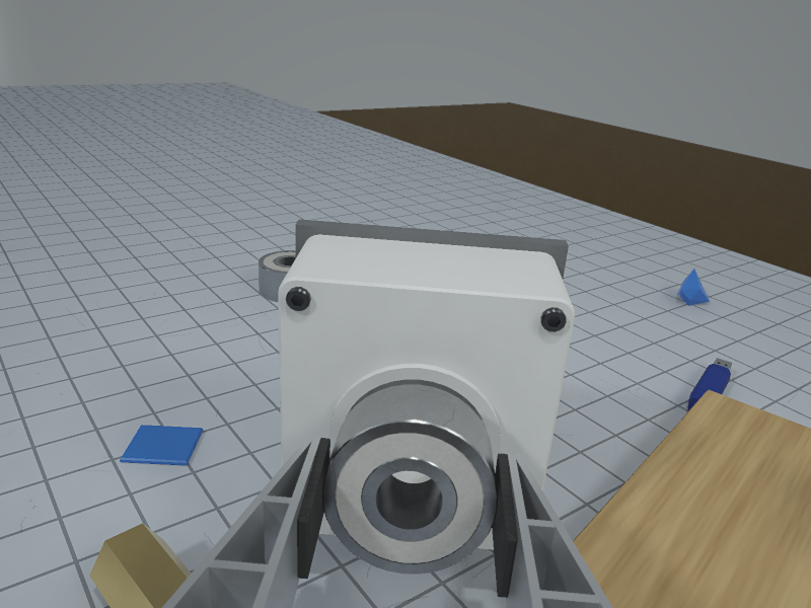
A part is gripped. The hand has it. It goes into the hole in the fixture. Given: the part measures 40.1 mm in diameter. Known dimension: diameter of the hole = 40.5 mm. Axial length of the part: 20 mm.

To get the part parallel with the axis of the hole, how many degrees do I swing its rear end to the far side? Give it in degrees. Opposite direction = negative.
+7

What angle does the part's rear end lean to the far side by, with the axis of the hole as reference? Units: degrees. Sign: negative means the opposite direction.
-7

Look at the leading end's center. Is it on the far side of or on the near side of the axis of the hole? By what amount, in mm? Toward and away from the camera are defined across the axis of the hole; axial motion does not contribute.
5.2 mm to the near side

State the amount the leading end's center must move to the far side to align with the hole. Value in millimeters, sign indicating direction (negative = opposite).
+5.2
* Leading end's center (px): (413, 457)
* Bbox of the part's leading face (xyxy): [335, 384, 492, 524]
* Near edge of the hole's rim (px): (419, 379)
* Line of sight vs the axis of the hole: 36°
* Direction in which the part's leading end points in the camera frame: [0.06, -0.29, 0.96]

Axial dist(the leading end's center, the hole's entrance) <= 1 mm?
No
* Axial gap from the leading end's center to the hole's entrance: 13.2 mm
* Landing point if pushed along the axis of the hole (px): (415, 427)
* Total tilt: 7°
